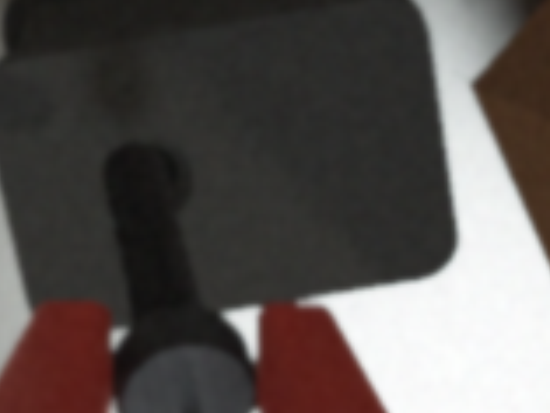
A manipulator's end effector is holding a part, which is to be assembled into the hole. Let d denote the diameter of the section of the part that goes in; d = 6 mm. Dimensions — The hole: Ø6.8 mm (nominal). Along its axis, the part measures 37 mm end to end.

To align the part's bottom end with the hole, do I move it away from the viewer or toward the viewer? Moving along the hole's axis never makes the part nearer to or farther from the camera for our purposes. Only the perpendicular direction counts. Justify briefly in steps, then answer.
Tip at x=132, y=167, hole at x=144, y=180
Gap along the axis ≈ 6.8 mm
Pushed straight in, it lands at x=134, y=140
Its miss has a component of 39.5 px toward the viewer
Scale that way ≈ 9.37 px/mm
Offset = 39.5 / 9.37 = 4.2 mm
Final answer: away
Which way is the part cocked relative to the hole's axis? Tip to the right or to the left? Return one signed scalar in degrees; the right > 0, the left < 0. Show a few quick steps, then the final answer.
Tip at x=132, y=167
30 mm back along its center line: x=176, y=351
If it were straight, that would be at x=123, y=317
The difference has a component of 55.4 px to the right
At about 12.52 px/mm, that's 55.4 / 12.52 = 4.4 mm
Its back end leans asin(4.4 / 30) = 8° that way, so its tip points to the left
Final answer: -8
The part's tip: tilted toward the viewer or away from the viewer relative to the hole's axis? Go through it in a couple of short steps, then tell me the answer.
Tip at x=132, y=167
30 mm back along its center line: x=176, y=351
If it were straight, that would be at x=123, y=317
The difference has a component of 33.8 px away from the viewer
At about 11.11 px/mm, that's 33.8 / 11.11 = 3.0 mm
Its back end leans asin(3.0 / 30) = 6° that way, so its tip points toward the viewer
Final answer: toward
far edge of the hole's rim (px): x=143, y=211
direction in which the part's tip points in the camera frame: [-0.11, -0.45, 0.89]
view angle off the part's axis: 30°
